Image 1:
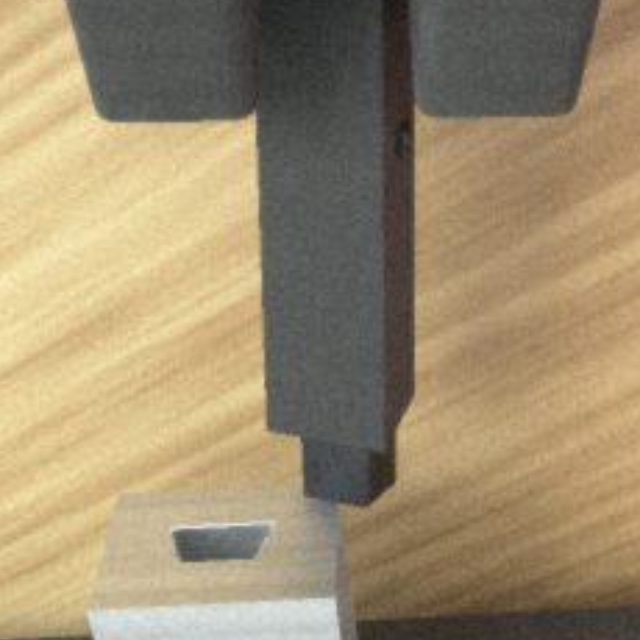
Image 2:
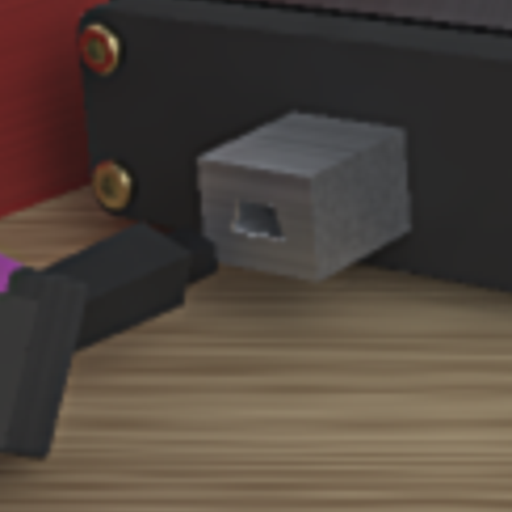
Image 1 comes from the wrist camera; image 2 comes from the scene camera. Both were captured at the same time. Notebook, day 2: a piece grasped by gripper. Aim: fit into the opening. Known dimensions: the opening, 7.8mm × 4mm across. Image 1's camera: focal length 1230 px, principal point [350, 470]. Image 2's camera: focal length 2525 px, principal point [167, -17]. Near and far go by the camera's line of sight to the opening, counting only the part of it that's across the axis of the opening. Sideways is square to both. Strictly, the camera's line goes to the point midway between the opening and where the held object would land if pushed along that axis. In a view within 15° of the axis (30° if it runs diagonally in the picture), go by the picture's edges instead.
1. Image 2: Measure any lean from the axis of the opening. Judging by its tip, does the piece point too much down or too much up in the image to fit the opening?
down

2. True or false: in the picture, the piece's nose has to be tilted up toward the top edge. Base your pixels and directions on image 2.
True

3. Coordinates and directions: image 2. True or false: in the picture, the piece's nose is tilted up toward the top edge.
False

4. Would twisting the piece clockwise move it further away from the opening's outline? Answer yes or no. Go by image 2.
Yes

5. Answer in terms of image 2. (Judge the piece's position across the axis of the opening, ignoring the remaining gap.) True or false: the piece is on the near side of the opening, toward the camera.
False

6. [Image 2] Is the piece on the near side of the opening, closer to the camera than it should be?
No

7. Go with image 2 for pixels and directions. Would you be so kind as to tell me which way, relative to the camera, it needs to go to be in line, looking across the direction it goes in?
Toward the camera

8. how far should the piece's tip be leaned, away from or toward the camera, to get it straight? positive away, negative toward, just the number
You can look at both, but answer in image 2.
+3.8°

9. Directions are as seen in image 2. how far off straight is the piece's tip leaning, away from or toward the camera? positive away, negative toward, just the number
-3.8°

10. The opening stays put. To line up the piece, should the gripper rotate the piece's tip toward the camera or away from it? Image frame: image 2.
Rotate the tip 3.8° away from the camera.
